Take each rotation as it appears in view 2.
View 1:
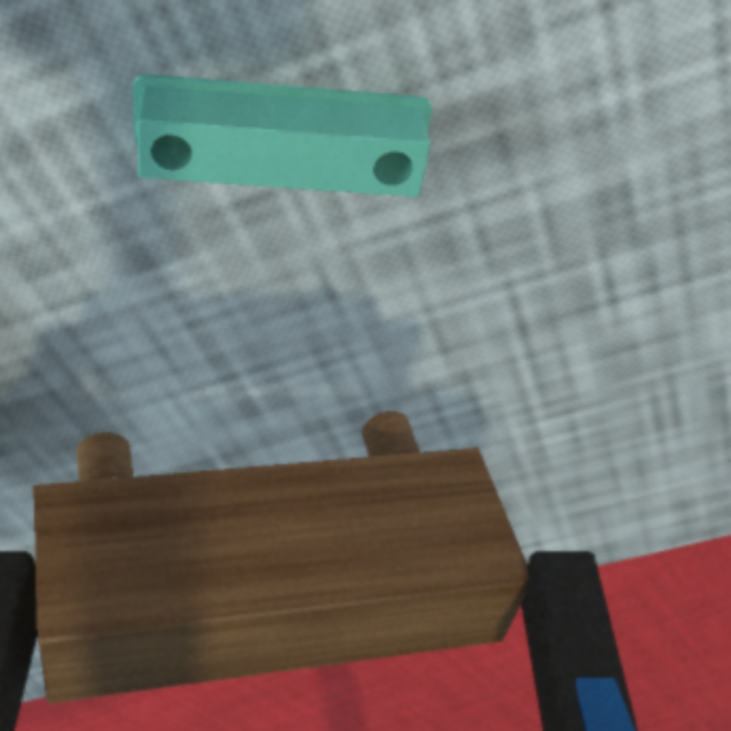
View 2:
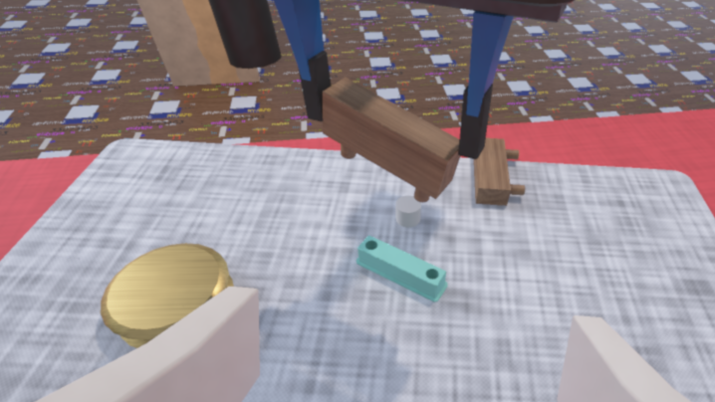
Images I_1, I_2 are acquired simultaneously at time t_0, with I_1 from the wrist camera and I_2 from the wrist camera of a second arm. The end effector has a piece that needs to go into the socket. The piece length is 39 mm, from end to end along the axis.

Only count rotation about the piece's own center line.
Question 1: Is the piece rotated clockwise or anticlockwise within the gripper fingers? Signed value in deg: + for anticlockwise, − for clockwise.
-8
